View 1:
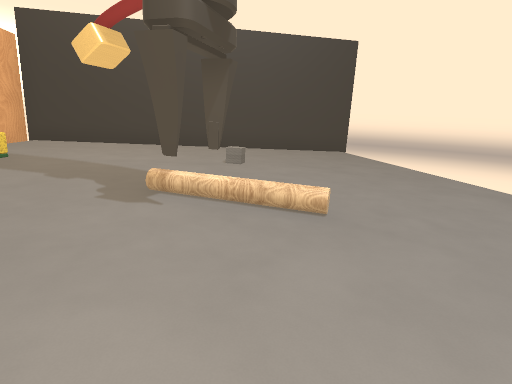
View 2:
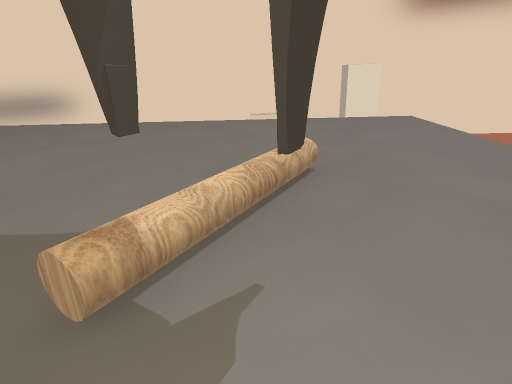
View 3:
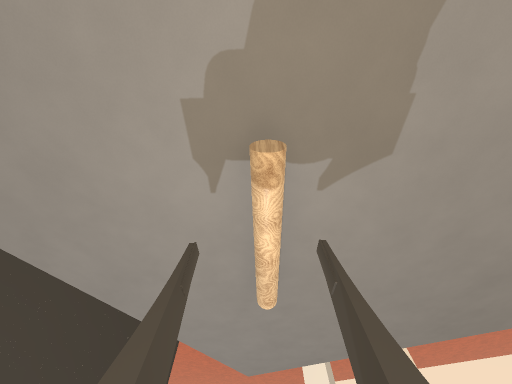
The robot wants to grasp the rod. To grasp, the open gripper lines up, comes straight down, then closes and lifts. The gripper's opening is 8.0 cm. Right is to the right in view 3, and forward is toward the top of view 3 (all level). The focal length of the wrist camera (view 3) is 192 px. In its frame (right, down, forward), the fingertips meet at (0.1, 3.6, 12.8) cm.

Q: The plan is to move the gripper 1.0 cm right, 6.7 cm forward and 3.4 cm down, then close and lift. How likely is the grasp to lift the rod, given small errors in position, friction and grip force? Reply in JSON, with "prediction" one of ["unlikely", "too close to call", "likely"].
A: {"prediction": "unlikely"}
